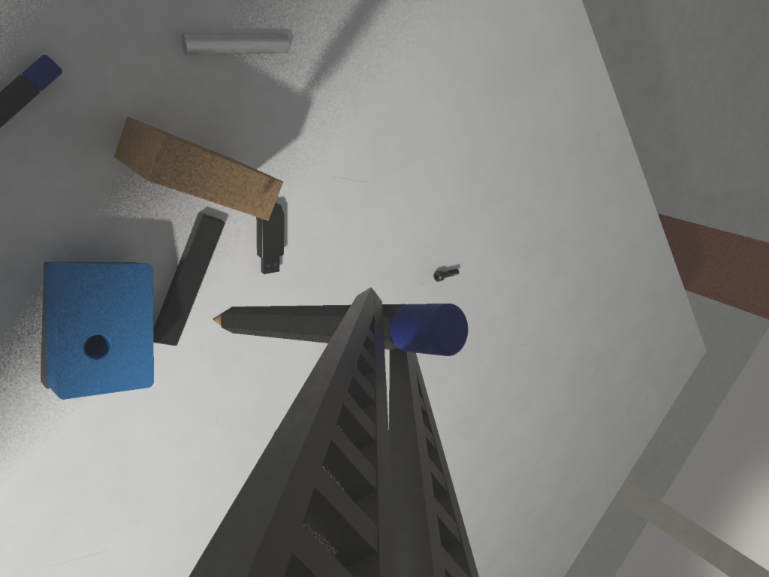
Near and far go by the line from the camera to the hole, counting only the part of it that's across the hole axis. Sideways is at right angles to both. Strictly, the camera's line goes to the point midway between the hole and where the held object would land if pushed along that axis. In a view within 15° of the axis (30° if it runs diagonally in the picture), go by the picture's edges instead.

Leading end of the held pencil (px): [214, 319]
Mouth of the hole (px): [97, 346]
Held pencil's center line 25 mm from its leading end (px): [235, 320]
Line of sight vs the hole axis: 15°
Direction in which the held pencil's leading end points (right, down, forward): [-0.58, 0.03, 0.82]
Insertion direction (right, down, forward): [-0.64, -0.05, 0.76]
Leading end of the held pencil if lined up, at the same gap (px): [151, 377]
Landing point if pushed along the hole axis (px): [148, 303]
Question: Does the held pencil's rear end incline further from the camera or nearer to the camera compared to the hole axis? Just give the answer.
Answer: Nearer
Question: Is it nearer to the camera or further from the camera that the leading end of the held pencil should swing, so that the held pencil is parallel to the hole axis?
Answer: Nearer
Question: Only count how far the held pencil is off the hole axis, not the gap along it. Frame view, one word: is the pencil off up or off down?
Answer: up
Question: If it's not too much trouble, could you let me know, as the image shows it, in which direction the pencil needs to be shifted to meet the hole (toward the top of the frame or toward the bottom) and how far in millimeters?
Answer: Toward the bottom of the frame, 29.5 mm
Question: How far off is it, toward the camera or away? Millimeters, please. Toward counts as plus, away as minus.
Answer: -13.3 mm
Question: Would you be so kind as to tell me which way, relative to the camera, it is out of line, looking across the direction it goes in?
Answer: Away from the camera
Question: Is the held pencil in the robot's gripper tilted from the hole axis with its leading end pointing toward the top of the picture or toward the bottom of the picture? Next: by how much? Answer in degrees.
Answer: Down, 2°
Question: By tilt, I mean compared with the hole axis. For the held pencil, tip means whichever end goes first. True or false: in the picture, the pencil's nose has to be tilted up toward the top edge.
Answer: True
